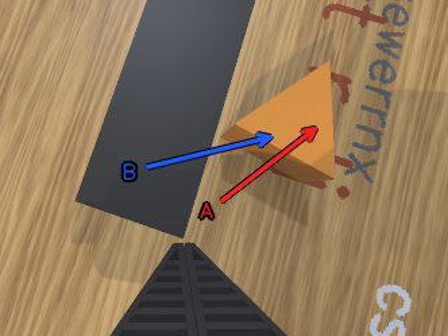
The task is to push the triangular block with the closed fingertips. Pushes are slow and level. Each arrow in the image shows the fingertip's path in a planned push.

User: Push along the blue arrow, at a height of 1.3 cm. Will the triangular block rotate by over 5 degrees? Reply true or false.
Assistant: true
